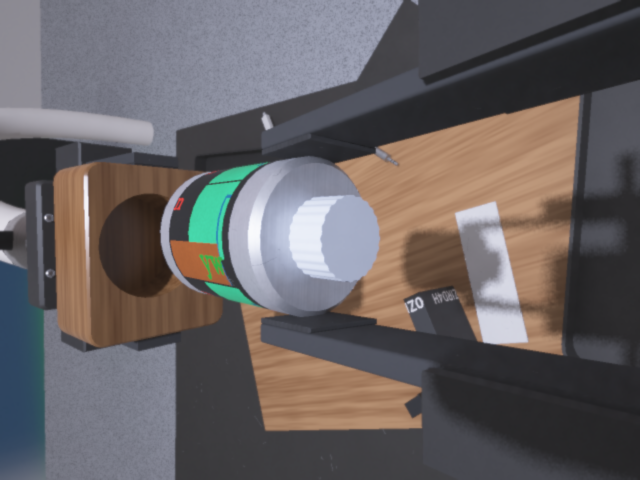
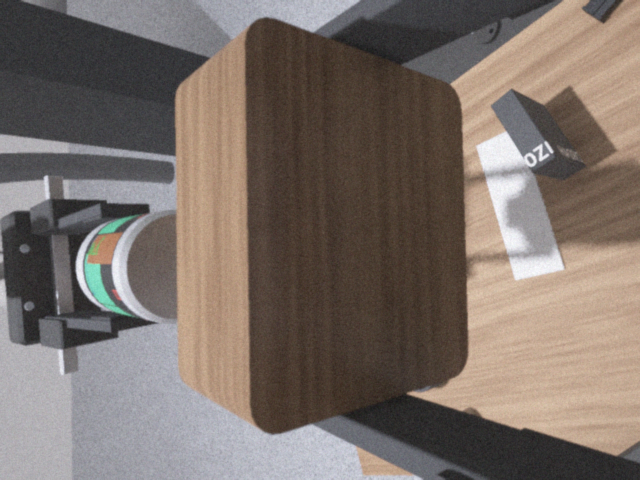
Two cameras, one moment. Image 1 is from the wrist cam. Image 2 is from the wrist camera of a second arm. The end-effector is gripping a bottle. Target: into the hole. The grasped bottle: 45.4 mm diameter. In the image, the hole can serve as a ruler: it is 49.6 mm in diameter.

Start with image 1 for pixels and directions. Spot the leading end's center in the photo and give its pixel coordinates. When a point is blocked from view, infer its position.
[217, 233]
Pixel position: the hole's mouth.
[152, 245]
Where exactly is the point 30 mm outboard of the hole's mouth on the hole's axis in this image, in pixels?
[187, 248]
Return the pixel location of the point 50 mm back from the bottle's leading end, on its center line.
[306, 236]
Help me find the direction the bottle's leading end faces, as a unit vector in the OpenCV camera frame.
[-0.68, -0.03, 0.73]
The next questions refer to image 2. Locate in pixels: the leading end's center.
[180, 266]
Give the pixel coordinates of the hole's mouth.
[274, 244]
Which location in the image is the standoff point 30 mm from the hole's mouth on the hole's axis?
[228, 246]
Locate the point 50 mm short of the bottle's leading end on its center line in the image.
[131, 265]
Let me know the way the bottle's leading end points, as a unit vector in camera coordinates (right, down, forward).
[0.69, -0.03, -0.72]
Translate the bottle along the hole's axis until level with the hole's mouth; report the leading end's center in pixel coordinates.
[257, 269]
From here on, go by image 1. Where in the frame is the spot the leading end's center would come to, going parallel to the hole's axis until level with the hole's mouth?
[140, 231]
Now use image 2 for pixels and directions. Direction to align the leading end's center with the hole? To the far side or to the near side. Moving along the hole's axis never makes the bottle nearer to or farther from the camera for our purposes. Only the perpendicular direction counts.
far side
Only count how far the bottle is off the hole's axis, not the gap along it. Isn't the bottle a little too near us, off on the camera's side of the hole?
Yes
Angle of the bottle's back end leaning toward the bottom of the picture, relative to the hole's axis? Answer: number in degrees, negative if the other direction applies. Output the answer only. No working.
0.1
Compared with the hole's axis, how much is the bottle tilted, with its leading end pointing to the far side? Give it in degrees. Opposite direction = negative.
5.8
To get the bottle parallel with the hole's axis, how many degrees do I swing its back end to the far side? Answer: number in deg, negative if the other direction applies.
5.8
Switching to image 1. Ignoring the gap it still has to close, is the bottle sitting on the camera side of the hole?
Yes
